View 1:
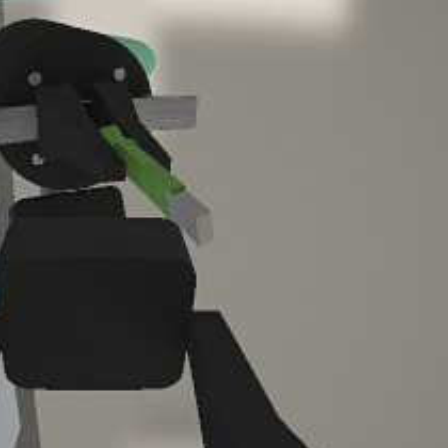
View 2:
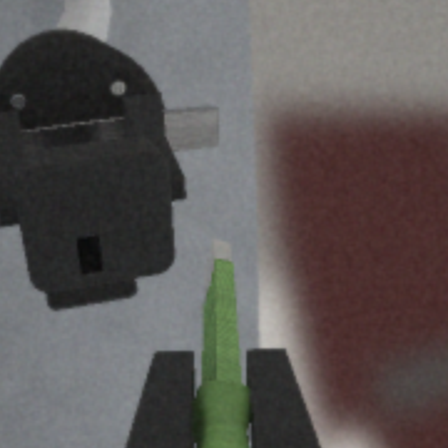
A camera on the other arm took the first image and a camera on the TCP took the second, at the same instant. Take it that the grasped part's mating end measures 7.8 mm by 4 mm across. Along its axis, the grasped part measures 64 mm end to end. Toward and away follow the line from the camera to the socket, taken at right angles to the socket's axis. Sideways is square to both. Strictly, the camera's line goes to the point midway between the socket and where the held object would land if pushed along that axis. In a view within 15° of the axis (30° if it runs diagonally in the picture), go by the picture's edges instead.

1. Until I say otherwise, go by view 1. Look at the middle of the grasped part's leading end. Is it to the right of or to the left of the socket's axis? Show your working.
Tip at (205,229), socket at (80,253)
Gap along the axis ≈ 9.5 mm
Pushed straight in, it lands at (214,251)
Its miss has a component of 132.9 px right
Scale that way ≈ 5.06 px/mm
Offset = 132.9 / 5.06 = 26.3 mm
=> right
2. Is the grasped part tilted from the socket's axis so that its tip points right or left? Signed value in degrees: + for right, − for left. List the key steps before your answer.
Tip at (205,229)
50 mm back along its center line: (124,155)
If it were straight, that would be at (171,156)
The difference has a component of 46.4 px left
At about 3.25 px/mm, that's 46.4 / 3.25 = 14.3 mm
Its rear end leans asin(14.3 / 50) = 17° that way, so its tip points right
=> 17
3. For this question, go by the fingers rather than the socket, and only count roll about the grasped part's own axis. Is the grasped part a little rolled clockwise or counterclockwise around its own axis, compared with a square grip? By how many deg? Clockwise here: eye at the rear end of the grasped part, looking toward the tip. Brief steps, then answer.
Across its tip, its midline runs from (197,232) to (213,226)
Square in the fingers, that would run from (197,230) to (213,228)
So it's rolled about 15° clockwise
=> clockwise, 15°
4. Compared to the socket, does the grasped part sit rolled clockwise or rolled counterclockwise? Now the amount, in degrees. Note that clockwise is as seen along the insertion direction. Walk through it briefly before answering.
Across its tip, its midline runs from (197,232) to (213,226)
Matched to the socket, that would run from (197,230) to (213,228)
So it's rolled about 15° clockwise
=> clockwise, 15°
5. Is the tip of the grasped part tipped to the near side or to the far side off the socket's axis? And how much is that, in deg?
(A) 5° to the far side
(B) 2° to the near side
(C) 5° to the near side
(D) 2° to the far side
A
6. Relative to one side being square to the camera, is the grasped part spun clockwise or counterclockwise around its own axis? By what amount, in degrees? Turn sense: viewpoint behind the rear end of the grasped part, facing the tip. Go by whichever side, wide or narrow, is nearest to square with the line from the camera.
counterclockwise, 32°
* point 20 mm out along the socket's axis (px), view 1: (82,210)
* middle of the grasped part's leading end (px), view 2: (217,255)
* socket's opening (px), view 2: (90,255)
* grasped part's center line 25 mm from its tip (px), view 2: (218,319)
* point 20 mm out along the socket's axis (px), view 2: (101,298)
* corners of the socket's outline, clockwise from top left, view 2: (76,238), (98,235), (103,271), (81,274)
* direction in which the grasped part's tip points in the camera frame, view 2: [-0.02, -0.49, 0.87]
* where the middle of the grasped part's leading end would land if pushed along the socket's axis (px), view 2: (204,238)
